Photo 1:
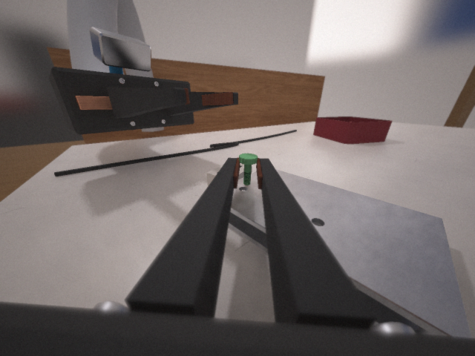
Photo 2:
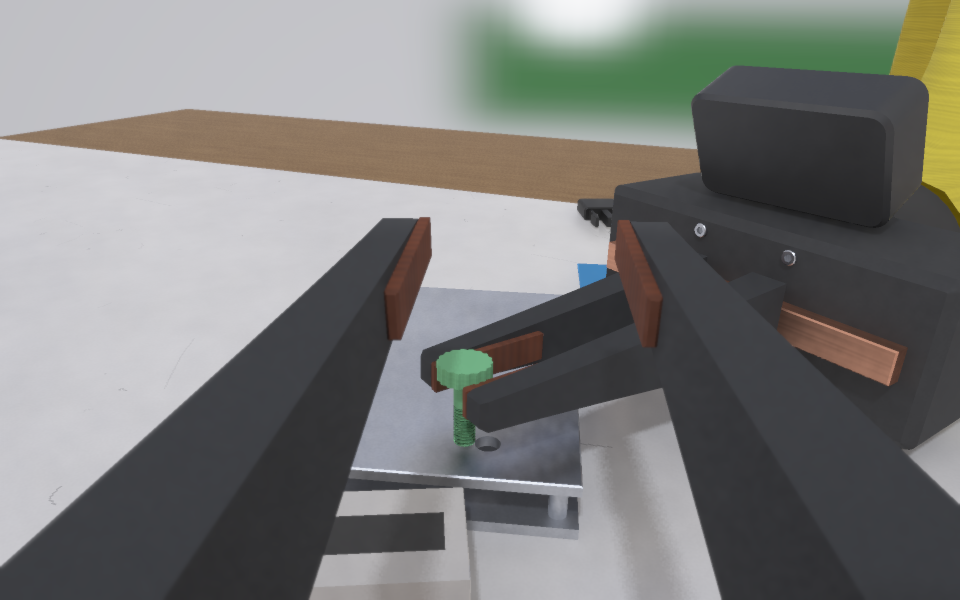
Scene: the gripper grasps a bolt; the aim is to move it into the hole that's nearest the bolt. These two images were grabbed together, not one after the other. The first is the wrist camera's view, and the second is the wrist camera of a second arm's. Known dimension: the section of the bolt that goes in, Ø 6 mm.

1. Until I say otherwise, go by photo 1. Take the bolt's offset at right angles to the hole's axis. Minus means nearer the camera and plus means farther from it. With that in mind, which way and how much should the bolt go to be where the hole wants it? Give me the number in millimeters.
-5.9 mm
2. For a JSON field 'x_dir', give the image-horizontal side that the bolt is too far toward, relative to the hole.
right
